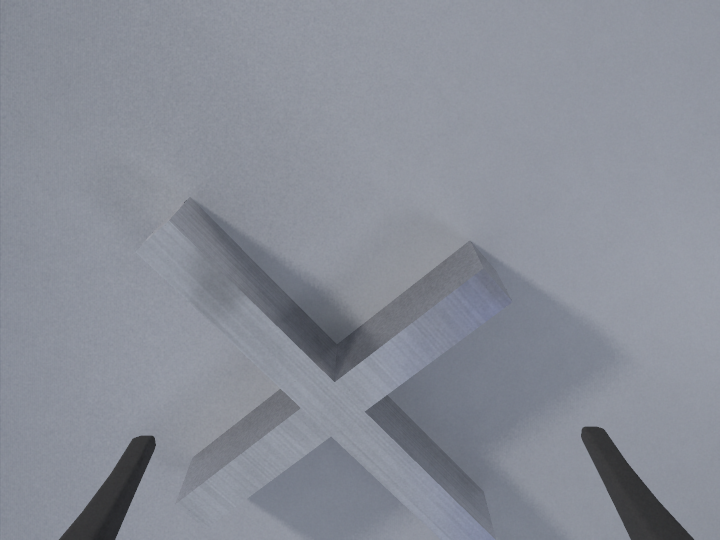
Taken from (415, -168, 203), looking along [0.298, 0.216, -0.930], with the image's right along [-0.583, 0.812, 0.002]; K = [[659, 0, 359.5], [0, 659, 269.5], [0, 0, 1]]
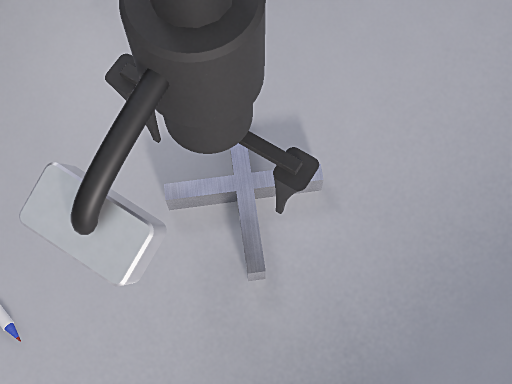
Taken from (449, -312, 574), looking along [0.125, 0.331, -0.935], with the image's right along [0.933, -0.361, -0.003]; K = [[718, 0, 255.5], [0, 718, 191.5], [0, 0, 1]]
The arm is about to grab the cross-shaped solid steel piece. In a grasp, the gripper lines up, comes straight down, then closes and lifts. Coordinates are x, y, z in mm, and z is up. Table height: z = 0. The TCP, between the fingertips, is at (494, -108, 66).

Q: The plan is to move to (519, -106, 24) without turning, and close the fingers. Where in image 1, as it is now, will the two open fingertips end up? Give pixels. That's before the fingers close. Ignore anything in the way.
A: (162, 416) and (492, 409)

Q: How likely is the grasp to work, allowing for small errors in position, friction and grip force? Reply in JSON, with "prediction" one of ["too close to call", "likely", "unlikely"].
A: {"prediction": "too close to call"}

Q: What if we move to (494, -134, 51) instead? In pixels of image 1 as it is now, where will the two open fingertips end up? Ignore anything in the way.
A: (88, 359) and (491, 350)

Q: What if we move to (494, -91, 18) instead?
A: (246, 377) and (574, 370)
